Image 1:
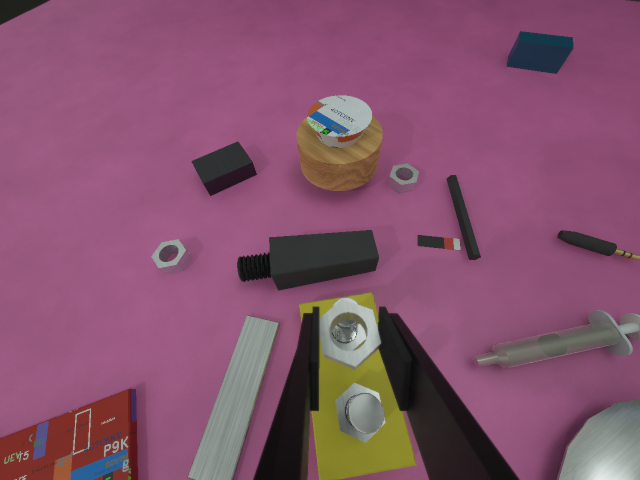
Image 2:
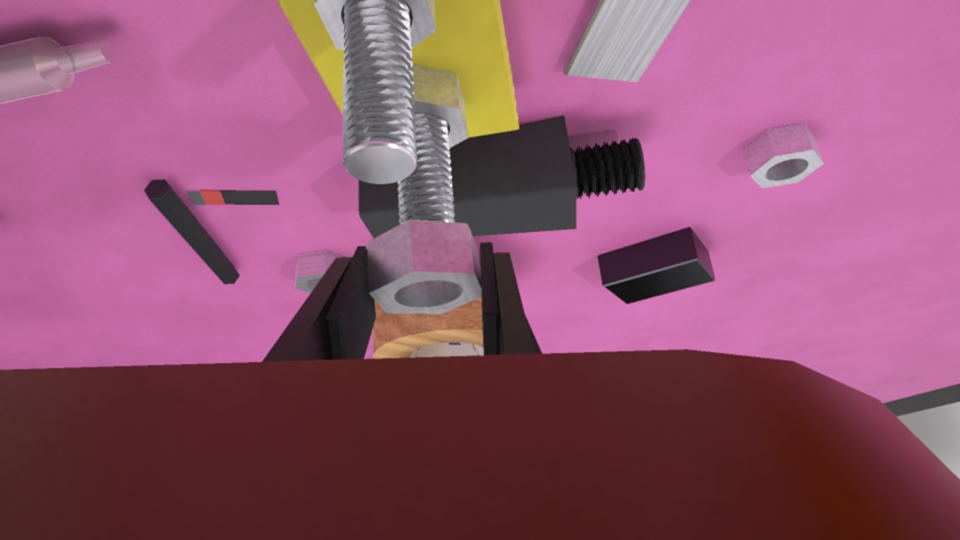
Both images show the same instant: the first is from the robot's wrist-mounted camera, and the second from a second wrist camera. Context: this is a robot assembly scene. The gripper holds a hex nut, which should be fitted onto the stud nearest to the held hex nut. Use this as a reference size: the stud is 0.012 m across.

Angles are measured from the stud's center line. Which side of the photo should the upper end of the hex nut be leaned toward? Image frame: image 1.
The right.
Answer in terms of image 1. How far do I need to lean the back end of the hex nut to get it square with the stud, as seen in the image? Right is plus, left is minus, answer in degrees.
3.0°
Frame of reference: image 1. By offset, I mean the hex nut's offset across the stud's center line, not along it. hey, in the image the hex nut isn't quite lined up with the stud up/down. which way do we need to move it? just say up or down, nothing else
up
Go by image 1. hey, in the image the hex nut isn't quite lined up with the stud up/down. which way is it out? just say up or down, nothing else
down
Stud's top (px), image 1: x=346, y=311
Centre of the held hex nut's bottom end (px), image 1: x=348, y=337
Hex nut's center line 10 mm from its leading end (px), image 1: x=348, y=331
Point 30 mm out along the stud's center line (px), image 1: x=349, y=281
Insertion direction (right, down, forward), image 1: [0.05, 0.51, 0.86]
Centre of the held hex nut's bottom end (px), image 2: x=423, y=245
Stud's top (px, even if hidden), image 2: x=428, y=254
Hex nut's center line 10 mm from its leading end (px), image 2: x=428, y=293
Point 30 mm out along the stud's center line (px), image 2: x=436, y=398
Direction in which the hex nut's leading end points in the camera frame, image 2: [-0.13, -0.91, 0.40]
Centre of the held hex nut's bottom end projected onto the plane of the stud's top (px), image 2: x=422, y=231
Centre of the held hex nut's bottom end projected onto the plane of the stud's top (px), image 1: x=348, y=339
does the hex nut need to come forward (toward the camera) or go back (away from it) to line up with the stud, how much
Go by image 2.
back, 11 mm
